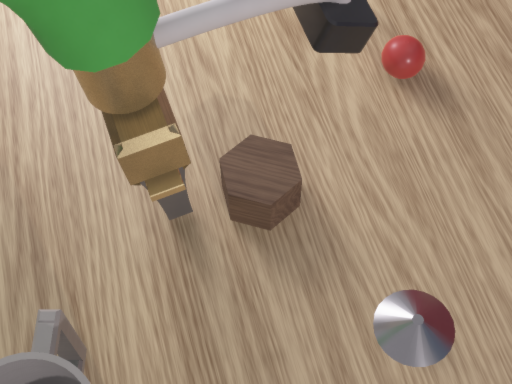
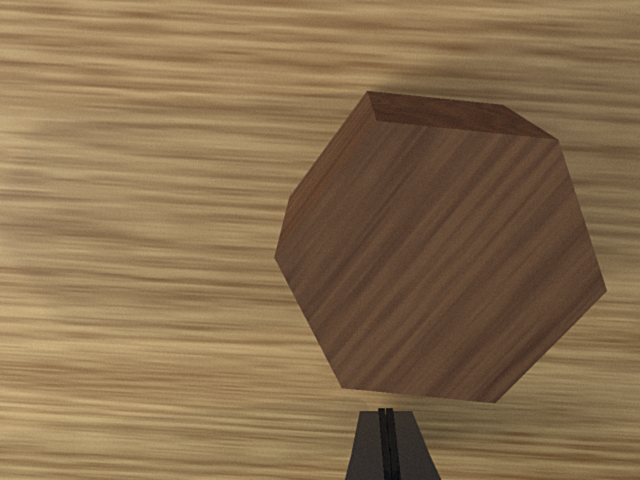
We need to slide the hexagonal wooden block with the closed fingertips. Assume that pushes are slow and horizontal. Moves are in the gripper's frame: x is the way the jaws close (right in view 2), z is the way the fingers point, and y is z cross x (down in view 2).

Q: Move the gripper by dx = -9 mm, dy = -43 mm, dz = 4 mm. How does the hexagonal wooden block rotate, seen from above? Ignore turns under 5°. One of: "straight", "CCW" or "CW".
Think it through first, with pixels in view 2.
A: The push goes from (384, 433) to (347, 278).
In view 2, it goes mostly up.
The center of mass is at (427, 237). Projected to the push's height, it's at (419, 216).
The push's line passes left of the center of mass.
Pushing up, left of the center of mass, turns it clockwise.
Answer: CW
